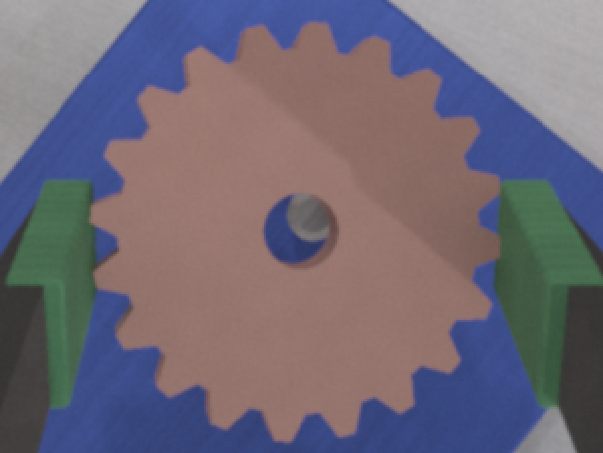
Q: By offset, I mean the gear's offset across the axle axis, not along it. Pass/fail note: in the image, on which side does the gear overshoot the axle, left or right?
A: Left
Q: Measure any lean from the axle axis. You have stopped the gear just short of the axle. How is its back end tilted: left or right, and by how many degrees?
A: Right, 9°
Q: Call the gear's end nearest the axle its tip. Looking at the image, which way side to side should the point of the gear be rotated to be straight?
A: Right
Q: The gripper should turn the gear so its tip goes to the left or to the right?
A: So the tip goes to the right.
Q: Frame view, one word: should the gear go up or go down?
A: up
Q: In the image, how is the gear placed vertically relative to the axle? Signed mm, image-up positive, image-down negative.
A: -1.0 mm
